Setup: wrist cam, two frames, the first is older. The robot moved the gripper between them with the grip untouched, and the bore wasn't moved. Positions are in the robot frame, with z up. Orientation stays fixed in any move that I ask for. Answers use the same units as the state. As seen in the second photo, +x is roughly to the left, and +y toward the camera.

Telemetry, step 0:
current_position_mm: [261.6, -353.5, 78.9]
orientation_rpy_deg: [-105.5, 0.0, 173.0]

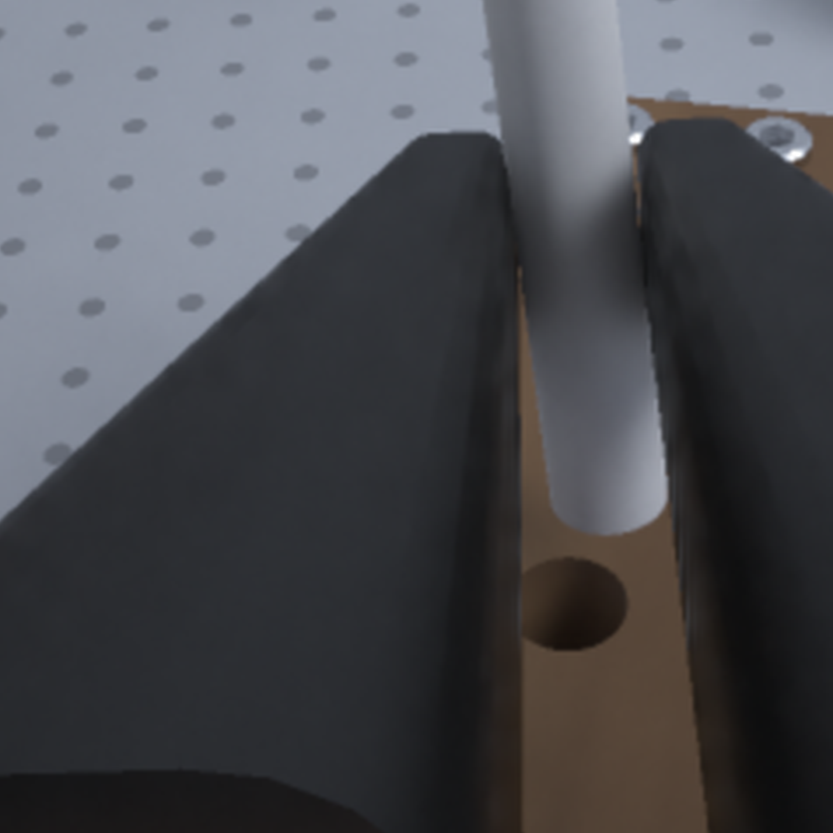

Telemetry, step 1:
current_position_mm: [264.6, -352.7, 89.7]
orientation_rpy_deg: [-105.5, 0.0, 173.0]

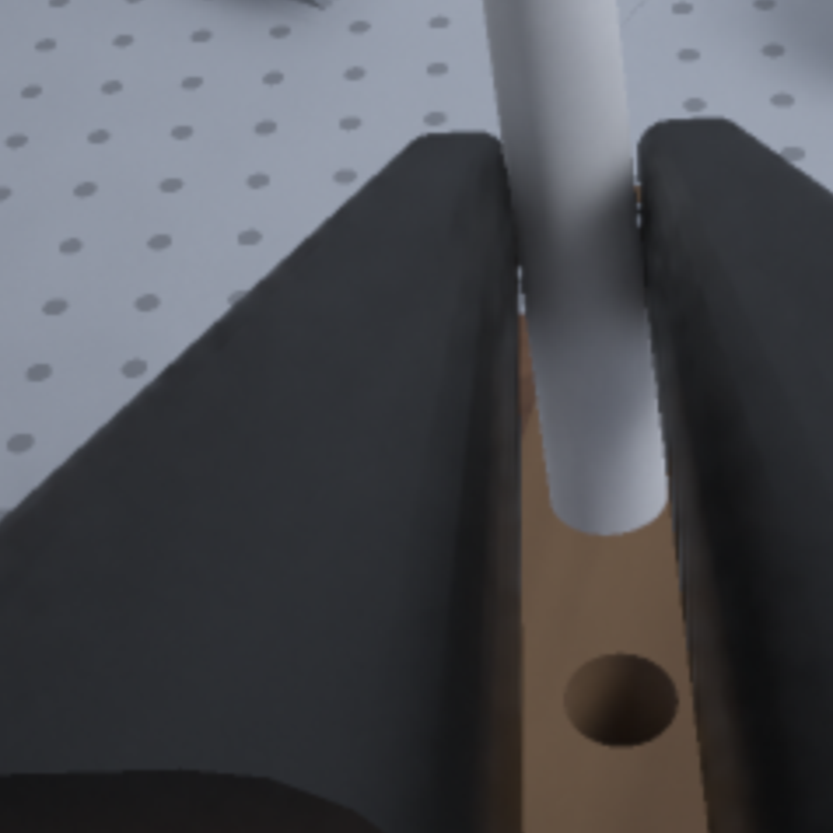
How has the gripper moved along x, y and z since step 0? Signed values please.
[3.0, 0.8, 10.8]

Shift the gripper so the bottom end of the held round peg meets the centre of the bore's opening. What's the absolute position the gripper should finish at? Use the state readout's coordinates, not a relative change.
[264.8, -350.9, 72.9]

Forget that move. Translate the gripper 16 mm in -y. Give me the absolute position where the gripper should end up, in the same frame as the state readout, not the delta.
[264.6, -368.7, 89.7]
